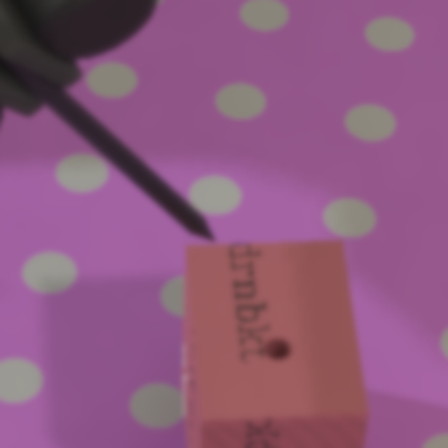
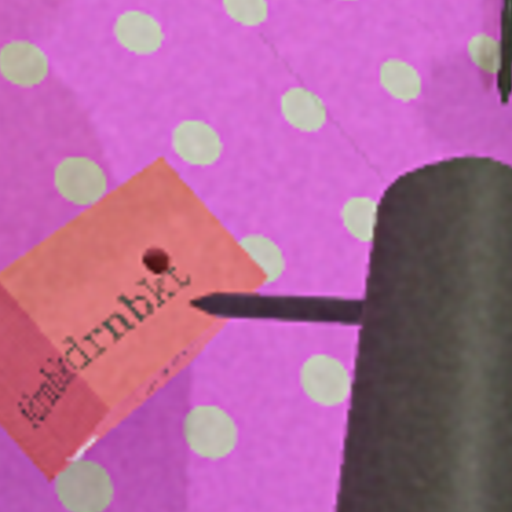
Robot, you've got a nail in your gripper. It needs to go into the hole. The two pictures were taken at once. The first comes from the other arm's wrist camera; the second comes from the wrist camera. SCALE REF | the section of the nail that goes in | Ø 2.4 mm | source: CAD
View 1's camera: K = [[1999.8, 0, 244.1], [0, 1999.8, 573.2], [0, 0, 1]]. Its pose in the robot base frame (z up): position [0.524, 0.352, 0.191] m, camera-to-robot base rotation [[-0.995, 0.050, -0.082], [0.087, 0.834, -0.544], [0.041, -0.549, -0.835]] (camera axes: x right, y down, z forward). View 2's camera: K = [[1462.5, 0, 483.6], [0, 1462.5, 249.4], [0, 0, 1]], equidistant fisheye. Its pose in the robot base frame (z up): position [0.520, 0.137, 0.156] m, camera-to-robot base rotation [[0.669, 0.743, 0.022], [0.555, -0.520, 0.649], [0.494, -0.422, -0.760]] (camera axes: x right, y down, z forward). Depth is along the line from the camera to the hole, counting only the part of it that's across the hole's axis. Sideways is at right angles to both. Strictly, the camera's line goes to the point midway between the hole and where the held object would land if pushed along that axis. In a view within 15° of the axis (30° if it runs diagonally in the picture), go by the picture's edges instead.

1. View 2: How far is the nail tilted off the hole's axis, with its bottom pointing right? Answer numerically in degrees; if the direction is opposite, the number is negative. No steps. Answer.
-34

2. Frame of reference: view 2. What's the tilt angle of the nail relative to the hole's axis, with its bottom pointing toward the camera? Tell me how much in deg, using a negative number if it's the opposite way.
-1

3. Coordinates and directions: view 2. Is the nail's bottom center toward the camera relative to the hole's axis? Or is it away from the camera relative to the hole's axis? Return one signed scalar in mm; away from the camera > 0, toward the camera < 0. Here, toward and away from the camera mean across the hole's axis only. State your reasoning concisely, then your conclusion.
View 2: bottom at (188, 302), hole at (156, 260)
View 1: bottom at (214, 240), hole at (277, 349)
Let g be the gap along the axis, d the offset away from view 2's camera, and s the offset to the right in view 2
s ≈ 5.2 mm
In view 2 it looks -1.4 mm out along the axis: 0.52 g + 0.85 d - 0.03 s = -1.4
In view 1 it looks 10.6 mm out along the axis: 0.64 g - 0.72 d - 0.27 s = 10.6
Solving: g = 10.1 mm, d = -7.7 mm
Answer: -7.7
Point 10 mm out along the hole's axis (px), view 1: (283, 286)
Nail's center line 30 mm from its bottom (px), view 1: (44, 87)
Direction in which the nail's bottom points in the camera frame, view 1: [0.51, 0.34, 0.79]
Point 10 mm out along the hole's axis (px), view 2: (188, 218)
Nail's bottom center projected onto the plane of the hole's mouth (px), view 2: (156, 342)
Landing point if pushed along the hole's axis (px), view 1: (211, 305)

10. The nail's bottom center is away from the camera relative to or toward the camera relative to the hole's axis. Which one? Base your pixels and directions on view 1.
Away
